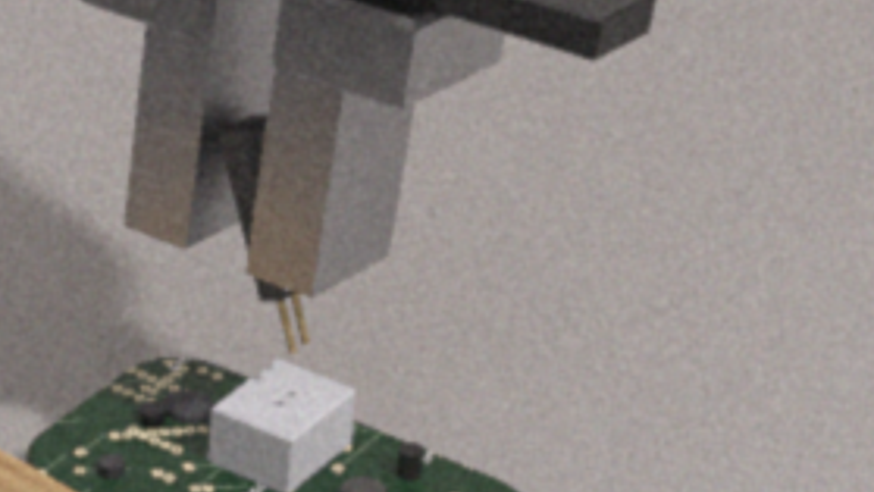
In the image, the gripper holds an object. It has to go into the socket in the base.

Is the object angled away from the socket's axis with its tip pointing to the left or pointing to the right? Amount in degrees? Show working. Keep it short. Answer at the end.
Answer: Tip at [299, 347]
30 mm back along its center line: [254, 162]
If it were straight, that would be at [314, 173]
The difference has a component of 60.6 px to the left
At about 6.78 px/mm, that's 60.6 / 6.78 = 8.9 mm
Its top leans asin(8.9 / 30) = 17° that way, so its tip points to the right
=> right, 17°

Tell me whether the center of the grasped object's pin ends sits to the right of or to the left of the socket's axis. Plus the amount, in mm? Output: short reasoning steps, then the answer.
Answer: Tip at [299, 347], socket at [284, 397]
Gap along the axis ≈ 7.7 mm
Pushed straight in, it lands at [296, 389]
Its miss has a component of 11.2 px to the right
Scale that way ≈ 6.48 px/mm
Offset = 11.2 / 6.48 = 1.7 mm
=> right, 1.7 mm

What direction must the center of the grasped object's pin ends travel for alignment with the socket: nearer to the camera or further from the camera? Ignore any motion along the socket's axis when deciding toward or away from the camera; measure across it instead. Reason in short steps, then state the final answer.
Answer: Tip at [299, 347], socket at [284, 397]
Gap along the axis ≈ 7.7 mm
Pushed straight in, it lands at [296, 389]
Its miss has a component of 8.9 px further from the camera
Scale that way ≈ 3.52 px/mm
Offset = 8.9 / 3.52 = 2.5 mm
=> nearer

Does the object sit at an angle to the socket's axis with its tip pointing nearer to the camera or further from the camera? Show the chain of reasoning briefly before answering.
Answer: If it were straight, the object would be seen about 58° from end-on
It's seen about 71° from end-on
Its top leans 71 - 58 = 13° further from the camera, so its tip points nearer to the camera
=> nearer

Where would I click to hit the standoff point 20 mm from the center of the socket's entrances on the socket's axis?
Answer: [293, 286]
